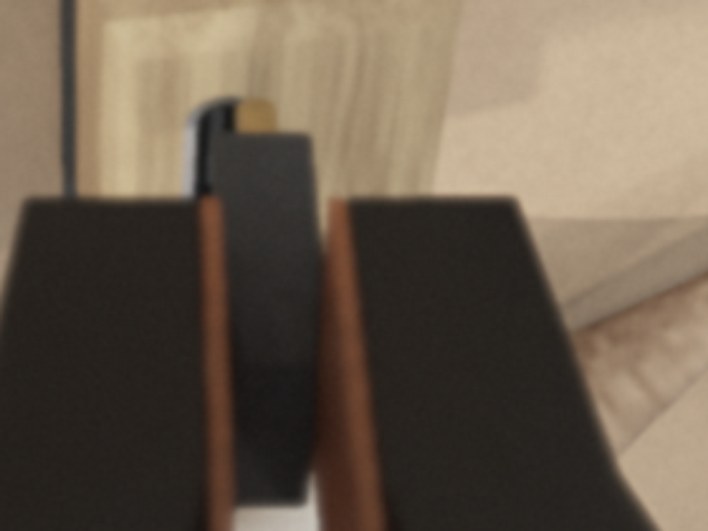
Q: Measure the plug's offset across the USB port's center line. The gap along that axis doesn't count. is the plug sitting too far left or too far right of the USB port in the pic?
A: too far right

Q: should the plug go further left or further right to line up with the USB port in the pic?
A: further left

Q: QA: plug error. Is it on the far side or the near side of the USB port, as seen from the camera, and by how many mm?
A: Near side, 1.7 mm

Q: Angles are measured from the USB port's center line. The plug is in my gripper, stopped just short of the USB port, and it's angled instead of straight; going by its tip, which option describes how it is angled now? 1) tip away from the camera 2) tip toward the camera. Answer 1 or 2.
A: 1

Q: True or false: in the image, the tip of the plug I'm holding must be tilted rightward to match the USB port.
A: False

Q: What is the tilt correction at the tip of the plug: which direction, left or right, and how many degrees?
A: Left, 8°

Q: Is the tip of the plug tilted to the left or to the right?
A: The tip is tilted to the right.
